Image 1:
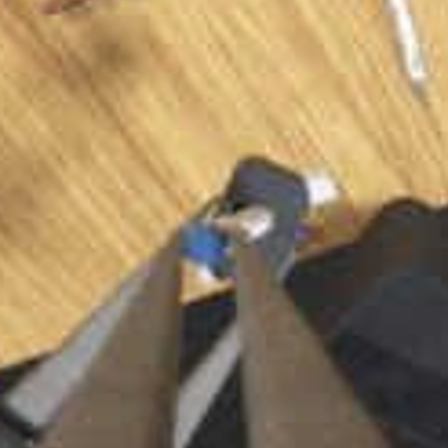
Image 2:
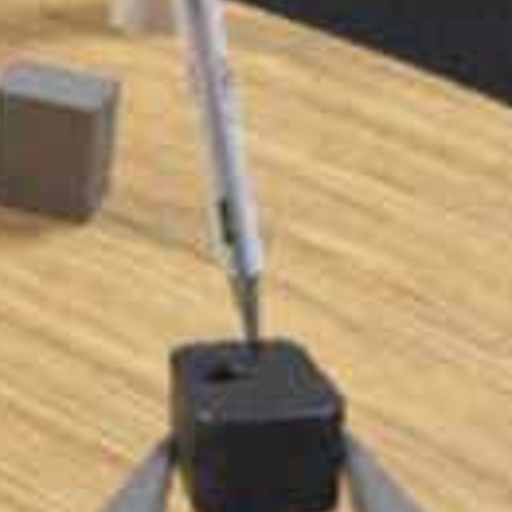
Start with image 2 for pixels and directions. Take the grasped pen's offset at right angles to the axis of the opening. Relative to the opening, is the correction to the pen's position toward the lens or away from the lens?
Toward the lens

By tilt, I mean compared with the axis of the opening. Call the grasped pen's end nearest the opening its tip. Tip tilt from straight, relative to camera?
3.0° toward the camera.

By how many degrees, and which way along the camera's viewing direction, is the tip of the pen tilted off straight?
3.0° toward the camera

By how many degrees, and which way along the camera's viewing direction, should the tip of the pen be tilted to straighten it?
3.0° away from the camera

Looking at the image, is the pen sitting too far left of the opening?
No

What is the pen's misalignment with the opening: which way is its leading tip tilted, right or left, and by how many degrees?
Right, 9.5 degrees

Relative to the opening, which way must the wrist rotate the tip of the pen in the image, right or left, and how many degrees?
Left, 9.5 degrees

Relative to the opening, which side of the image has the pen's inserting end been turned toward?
Right
